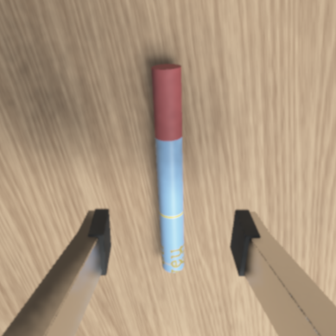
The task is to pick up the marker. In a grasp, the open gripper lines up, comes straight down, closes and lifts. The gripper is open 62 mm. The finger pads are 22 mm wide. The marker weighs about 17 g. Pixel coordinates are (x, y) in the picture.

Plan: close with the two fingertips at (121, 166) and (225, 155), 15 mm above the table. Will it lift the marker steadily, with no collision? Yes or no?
No
